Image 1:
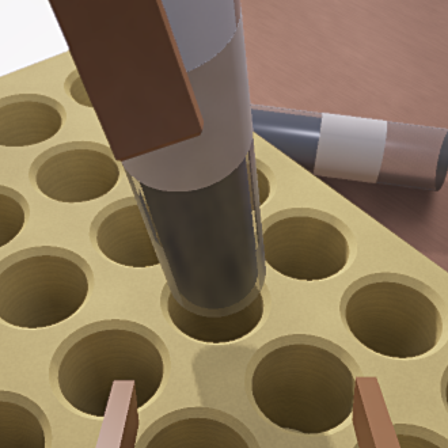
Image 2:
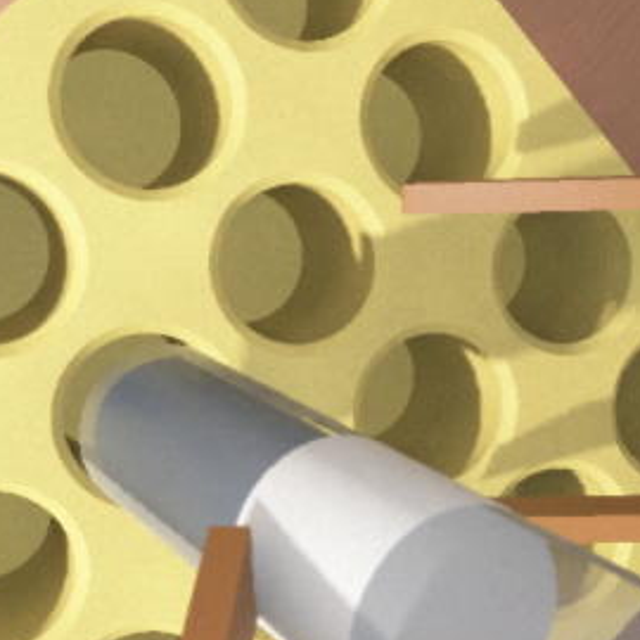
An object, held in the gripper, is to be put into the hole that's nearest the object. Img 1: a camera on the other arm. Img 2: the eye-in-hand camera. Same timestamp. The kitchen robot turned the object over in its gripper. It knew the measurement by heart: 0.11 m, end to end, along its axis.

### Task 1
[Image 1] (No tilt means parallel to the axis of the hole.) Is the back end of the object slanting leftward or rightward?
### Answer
It slants leftward.

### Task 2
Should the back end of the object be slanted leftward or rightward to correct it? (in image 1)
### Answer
It should be slanted rightward.

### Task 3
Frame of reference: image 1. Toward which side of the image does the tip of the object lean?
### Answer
Right

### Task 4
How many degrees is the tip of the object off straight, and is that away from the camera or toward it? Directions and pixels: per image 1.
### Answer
12°, away from the camera

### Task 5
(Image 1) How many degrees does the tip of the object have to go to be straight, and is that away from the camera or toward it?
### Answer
12°, toward the camera
